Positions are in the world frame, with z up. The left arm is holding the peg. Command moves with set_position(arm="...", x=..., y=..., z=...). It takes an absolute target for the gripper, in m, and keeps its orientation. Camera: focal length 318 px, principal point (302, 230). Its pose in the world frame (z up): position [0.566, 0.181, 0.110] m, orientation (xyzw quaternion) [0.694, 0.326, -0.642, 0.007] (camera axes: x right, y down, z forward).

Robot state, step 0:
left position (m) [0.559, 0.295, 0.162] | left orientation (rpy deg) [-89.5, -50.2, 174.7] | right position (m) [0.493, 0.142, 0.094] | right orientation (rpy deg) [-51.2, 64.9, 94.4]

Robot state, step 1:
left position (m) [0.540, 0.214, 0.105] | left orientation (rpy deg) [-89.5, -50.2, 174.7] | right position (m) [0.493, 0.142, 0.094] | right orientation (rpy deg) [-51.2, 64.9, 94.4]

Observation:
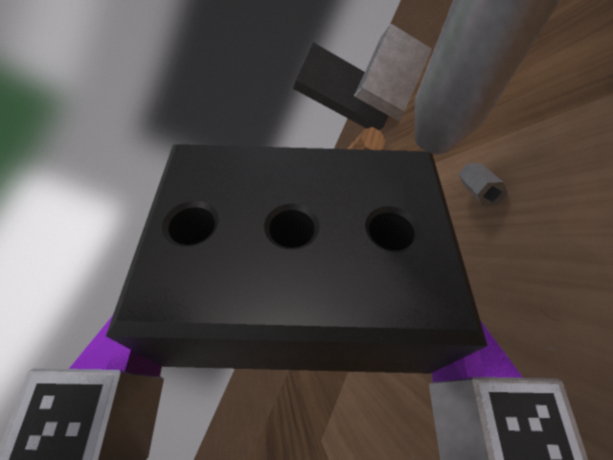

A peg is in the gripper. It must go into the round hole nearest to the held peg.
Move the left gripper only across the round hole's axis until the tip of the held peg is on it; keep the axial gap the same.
set_position(arm="left", x=0.540, y=0.214, z=0.105)

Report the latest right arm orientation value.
[-51.2, 64.9, 94.4]
